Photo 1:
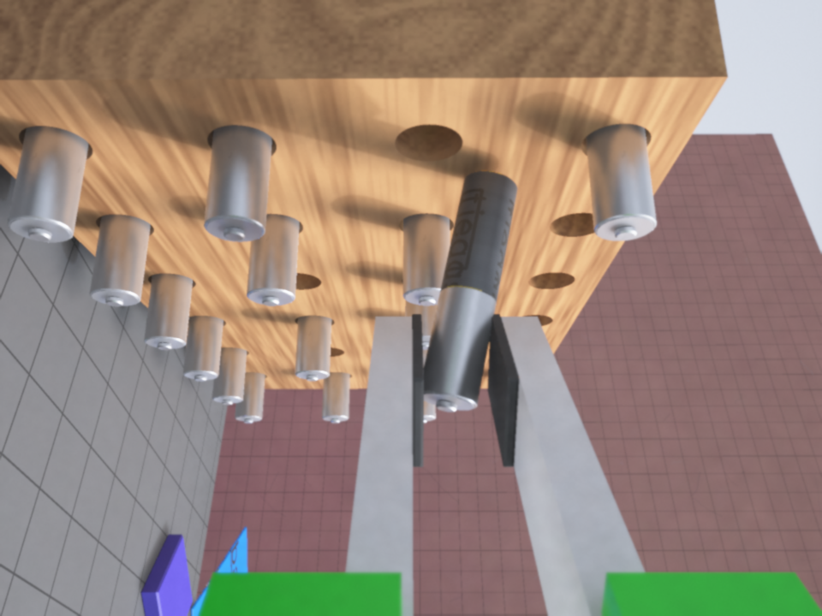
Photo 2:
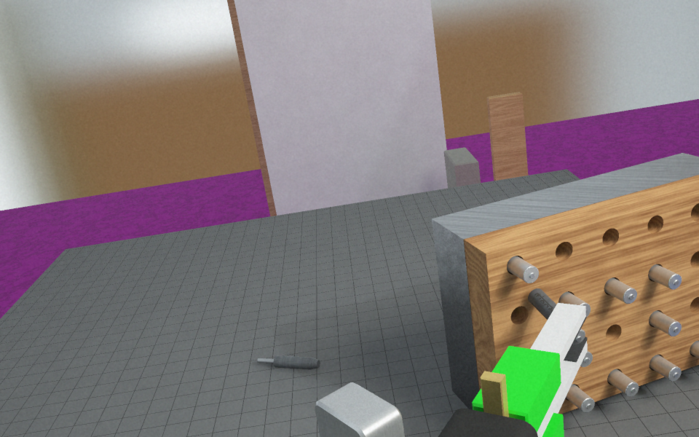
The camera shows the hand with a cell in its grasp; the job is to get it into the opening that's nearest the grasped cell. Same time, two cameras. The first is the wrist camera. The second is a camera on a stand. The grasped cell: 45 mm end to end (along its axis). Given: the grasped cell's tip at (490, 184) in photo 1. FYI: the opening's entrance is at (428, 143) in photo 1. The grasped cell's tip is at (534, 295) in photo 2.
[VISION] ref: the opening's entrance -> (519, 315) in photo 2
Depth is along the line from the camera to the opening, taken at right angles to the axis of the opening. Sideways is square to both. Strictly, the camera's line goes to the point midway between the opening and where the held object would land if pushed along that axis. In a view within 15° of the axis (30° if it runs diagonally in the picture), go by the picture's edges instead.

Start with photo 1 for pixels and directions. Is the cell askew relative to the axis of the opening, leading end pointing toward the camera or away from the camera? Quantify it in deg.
1 degree away
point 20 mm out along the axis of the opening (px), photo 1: (429, 243)
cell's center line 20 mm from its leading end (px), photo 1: (472, 277)
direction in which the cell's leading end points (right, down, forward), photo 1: [0.21, -0.92, 0.33]
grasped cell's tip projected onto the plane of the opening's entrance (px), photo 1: (490, 171)
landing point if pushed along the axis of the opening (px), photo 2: (532, 293)

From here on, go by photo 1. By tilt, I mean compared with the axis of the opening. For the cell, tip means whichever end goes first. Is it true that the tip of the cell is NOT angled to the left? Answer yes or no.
yes

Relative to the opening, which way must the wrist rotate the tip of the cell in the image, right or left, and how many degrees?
Left, 12 degrees

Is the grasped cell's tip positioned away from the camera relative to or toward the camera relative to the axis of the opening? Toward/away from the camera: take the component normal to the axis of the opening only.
away

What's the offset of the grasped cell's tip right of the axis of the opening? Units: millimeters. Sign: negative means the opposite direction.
11

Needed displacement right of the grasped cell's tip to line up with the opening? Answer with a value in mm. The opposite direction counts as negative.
-11
